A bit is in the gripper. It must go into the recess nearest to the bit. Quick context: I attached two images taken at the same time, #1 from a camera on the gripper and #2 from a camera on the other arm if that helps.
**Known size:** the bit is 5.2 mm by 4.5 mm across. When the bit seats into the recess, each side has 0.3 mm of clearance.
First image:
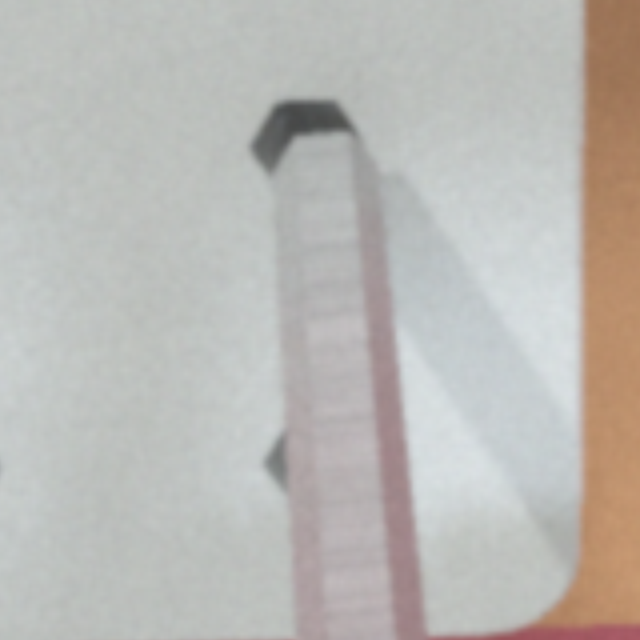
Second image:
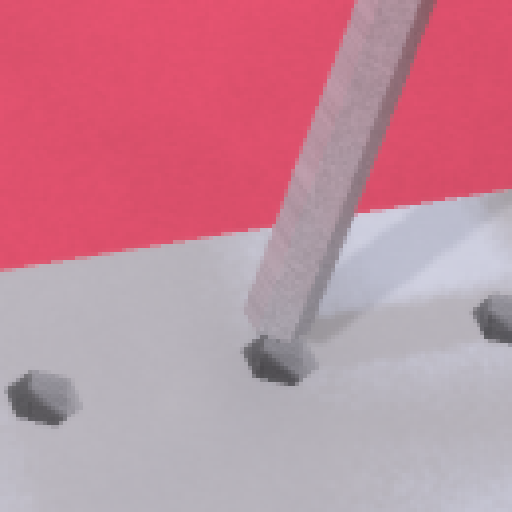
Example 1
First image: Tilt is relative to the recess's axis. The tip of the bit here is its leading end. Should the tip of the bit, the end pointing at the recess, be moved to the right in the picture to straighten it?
Yes

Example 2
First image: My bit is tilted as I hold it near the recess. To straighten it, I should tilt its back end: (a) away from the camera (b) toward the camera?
b

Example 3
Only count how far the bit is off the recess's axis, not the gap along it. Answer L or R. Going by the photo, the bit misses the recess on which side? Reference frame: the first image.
R
